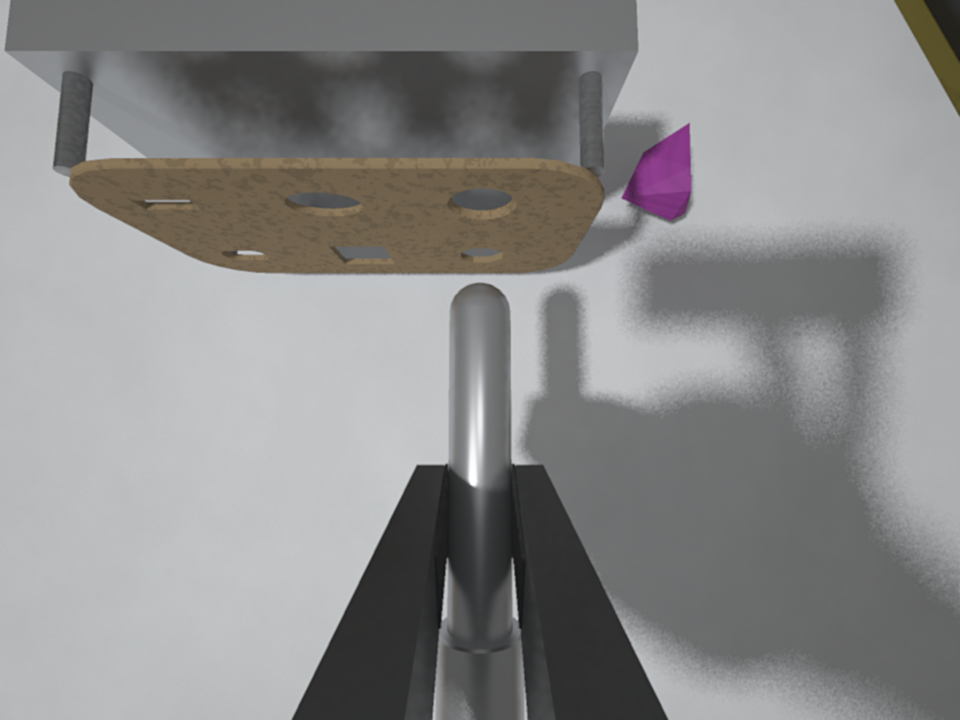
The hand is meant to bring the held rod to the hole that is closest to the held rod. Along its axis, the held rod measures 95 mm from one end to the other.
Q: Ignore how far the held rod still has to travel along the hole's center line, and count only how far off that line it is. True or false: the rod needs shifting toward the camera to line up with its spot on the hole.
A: True
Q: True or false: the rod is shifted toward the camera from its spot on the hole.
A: False
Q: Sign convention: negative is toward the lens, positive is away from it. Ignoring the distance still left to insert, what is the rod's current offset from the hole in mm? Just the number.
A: 1.2
